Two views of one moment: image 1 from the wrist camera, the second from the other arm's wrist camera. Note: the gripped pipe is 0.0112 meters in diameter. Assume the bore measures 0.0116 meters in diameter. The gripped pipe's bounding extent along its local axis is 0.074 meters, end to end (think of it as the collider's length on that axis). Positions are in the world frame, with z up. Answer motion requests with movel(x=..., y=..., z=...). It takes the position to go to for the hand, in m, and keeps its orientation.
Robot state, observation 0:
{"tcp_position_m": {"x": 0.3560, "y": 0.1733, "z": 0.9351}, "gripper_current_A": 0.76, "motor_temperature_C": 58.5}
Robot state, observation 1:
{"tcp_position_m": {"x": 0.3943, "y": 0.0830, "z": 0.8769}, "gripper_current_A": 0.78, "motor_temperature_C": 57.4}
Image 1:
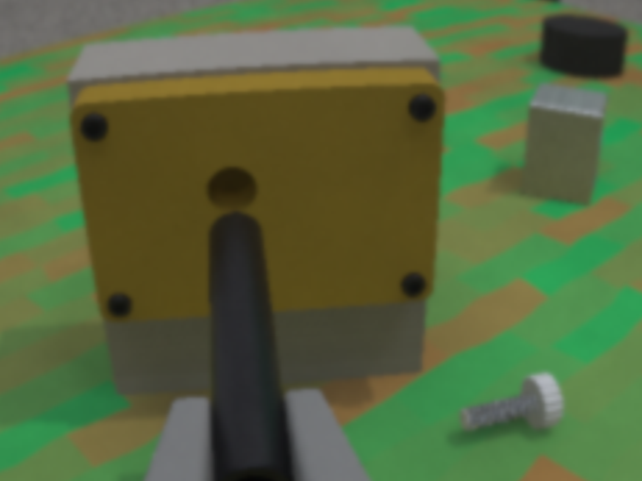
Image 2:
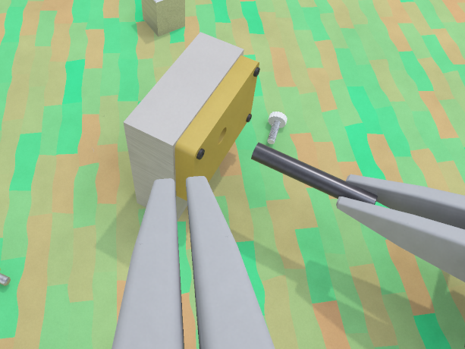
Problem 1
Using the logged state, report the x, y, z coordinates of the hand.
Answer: {"x": 0.3943, "y": 0.0830, "z": 0.8769}
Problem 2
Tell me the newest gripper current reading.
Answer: 0.78 A
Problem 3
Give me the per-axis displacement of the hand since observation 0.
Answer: {"x": 0.0383, "y": -0.0903, "z": -0.0582}
